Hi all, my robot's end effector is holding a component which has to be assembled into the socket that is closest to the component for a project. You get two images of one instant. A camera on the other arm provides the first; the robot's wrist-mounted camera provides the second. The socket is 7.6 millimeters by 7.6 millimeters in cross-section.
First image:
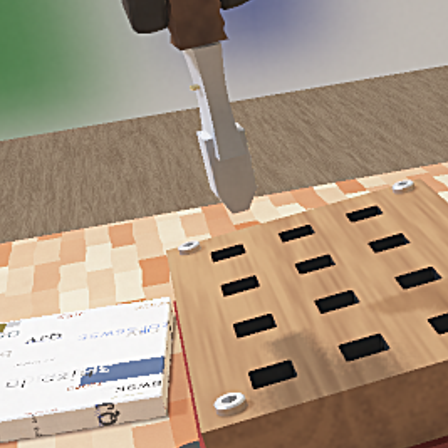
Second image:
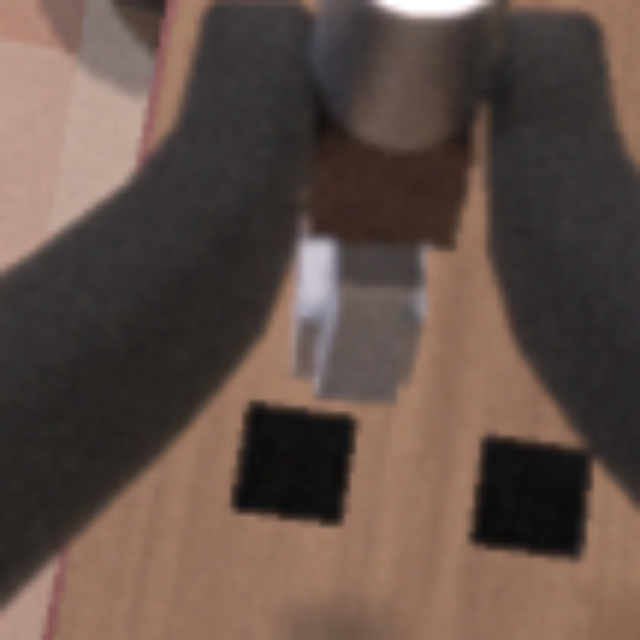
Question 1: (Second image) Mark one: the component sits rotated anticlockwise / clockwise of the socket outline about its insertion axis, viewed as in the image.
anticlockwise
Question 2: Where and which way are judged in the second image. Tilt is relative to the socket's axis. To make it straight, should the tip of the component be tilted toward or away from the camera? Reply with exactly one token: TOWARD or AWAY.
TOWARD
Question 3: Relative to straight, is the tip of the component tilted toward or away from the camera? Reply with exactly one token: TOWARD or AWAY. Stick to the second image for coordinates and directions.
AWAY
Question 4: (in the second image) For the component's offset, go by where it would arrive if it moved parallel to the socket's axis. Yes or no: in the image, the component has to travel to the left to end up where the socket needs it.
Yes
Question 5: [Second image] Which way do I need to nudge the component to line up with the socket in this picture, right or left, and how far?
Left, 3.0 mm
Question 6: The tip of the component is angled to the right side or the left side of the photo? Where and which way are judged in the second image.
It is angled to the left side.
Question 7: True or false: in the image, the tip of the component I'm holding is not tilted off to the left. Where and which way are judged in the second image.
False
